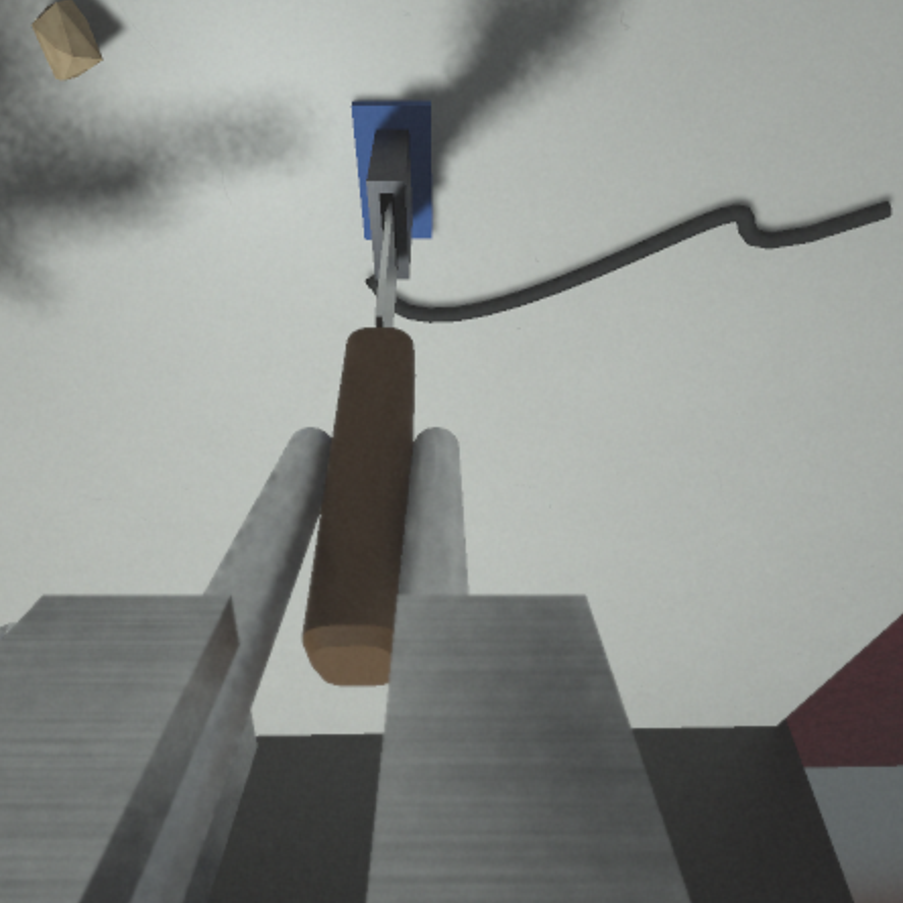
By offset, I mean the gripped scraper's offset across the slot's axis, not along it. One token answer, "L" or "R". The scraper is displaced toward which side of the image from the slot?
R
